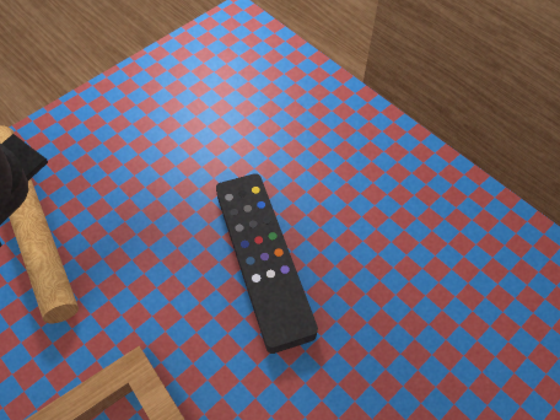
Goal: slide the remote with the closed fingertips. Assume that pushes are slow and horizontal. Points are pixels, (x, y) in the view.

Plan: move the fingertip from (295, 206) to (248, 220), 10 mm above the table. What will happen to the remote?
It slides, and turns counterclockwise by about 15° (seen from above).

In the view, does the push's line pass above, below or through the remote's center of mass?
Above it

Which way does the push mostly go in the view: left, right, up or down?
left
